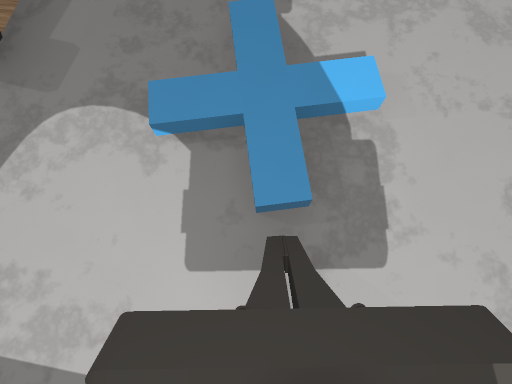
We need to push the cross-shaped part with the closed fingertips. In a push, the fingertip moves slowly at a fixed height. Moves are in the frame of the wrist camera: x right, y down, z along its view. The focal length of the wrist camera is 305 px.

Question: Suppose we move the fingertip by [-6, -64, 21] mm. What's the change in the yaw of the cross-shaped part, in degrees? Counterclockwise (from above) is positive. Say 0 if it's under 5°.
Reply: 0

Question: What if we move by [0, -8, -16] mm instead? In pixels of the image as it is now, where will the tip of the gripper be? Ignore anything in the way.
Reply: [284, 231]
